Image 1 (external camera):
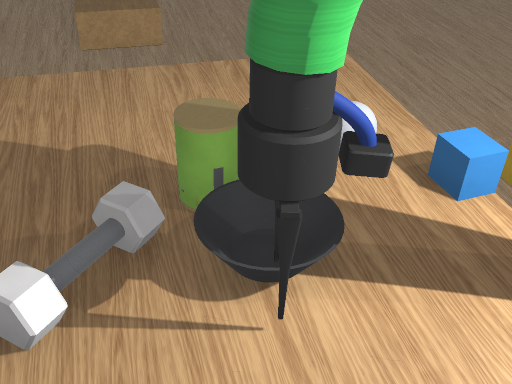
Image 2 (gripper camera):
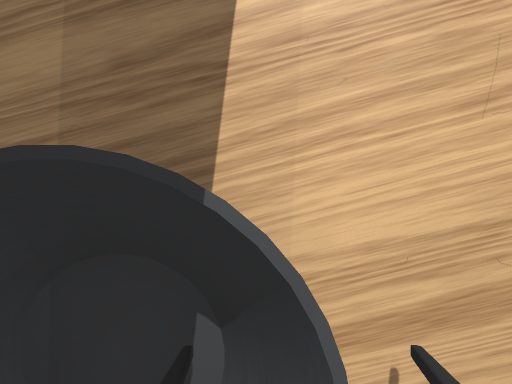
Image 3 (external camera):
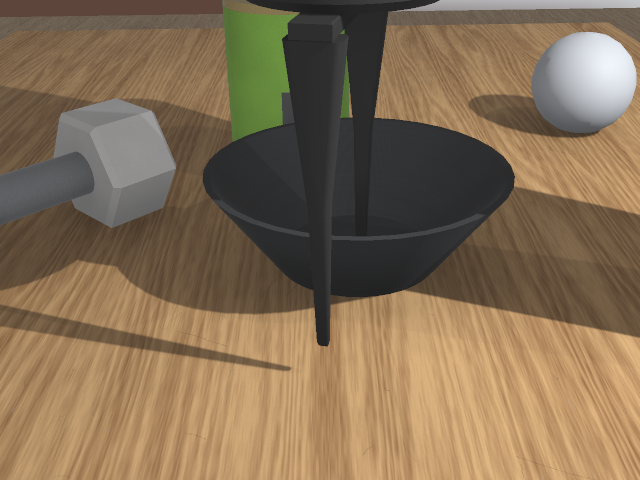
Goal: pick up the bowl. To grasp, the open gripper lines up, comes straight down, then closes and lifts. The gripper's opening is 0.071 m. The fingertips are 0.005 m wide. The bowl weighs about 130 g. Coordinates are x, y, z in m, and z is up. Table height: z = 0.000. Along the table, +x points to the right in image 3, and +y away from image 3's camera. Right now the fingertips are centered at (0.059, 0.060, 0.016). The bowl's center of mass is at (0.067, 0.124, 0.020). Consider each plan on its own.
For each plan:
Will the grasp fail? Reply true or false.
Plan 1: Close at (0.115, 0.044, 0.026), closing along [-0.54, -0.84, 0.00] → true
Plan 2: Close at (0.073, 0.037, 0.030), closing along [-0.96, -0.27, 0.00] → true
